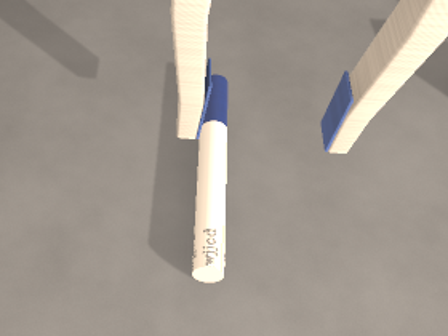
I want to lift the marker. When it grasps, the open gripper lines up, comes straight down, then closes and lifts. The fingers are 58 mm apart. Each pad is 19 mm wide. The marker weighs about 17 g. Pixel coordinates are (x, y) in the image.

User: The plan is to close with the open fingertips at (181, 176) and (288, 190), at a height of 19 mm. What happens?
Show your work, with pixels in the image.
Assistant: Way in: clear.
Between the pads: nothing. They close 3 mm short of it.
Answer: The fingers miss it, and close on air.
